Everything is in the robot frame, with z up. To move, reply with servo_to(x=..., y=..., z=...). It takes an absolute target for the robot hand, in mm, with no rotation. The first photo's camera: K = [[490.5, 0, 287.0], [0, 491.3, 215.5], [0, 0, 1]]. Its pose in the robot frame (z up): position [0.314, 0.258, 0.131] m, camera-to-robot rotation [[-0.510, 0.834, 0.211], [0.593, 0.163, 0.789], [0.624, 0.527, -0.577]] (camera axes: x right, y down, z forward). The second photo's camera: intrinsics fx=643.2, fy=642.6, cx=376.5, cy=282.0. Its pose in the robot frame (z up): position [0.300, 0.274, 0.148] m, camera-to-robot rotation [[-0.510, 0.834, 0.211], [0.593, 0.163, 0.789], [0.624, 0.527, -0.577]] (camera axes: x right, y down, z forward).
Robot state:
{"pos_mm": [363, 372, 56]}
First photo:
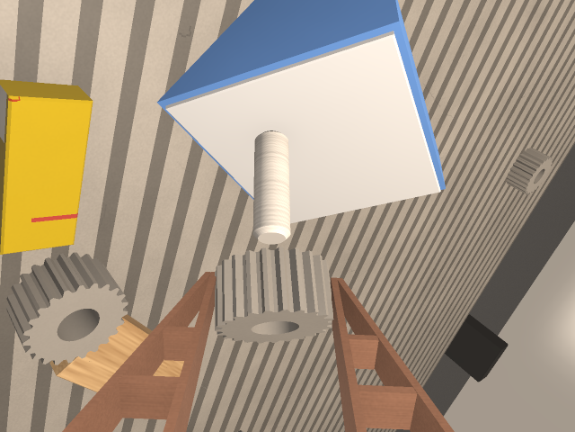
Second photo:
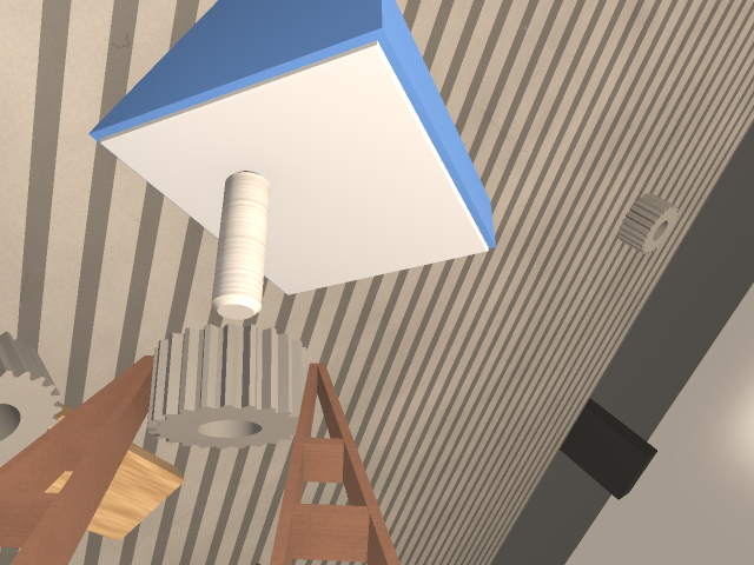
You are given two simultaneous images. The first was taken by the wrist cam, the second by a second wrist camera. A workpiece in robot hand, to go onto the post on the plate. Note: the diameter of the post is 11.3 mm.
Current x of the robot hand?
363

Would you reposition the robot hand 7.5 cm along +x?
servo_to(x=438, y=372, z=56)

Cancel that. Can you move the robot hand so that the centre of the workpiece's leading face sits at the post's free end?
servo_to(x=356, y=374, z=49)
